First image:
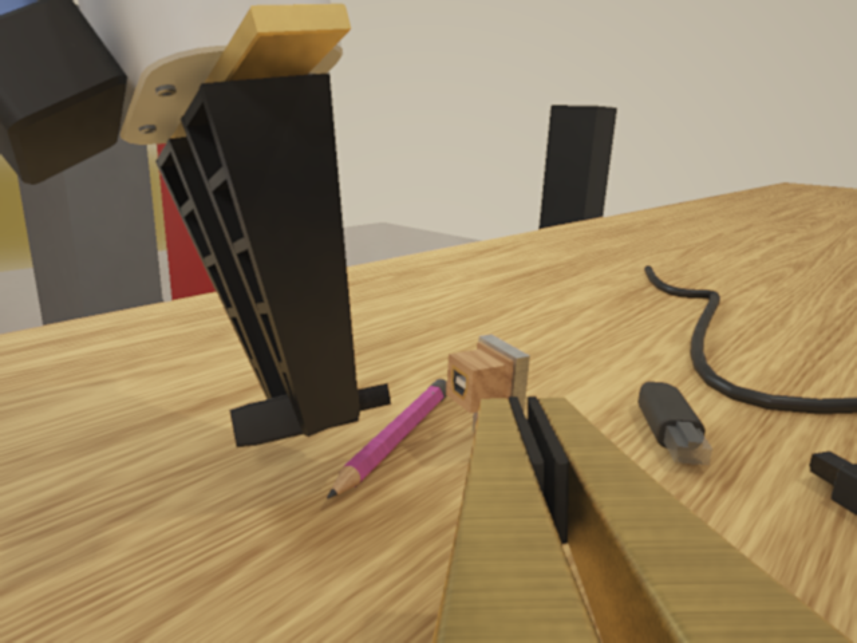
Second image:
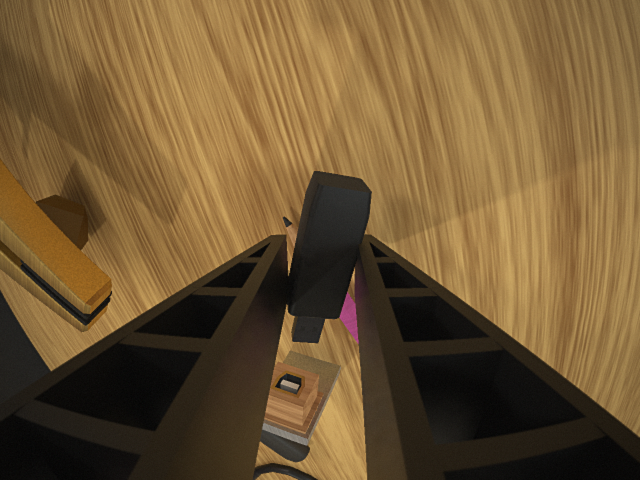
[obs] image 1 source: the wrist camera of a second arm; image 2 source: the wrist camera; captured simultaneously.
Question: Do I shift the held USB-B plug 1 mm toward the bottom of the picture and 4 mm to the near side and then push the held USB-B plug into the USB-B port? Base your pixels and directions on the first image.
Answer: No. Tilt the held USB-B plug's tail end 2° toward the top of the picture and 9° to the near side, pivoting on its tip. Twist it 27° clockwise, as seen from its tail end. Then make that move, and guide it straight in.
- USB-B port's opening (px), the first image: (459, 383)
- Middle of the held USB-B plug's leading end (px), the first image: (387, 394)
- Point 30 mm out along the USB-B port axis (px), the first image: (378, 398)
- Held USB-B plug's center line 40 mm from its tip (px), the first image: (264, 421)
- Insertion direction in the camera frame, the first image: [0.88, -0.12, 0.45]
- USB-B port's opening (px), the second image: (289, 383)
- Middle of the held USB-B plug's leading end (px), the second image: (303, 335)
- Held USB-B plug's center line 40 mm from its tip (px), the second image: (333, 216)
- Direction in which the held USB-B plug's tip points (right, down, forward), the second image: [-0.20, 0.88, 0.43]
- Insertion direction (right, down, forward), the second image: [-0.04, 0.87, 0.49]
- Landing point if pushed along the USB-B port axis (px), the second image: (301, 384)
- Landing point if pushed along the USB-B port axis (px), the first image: (452, 382)
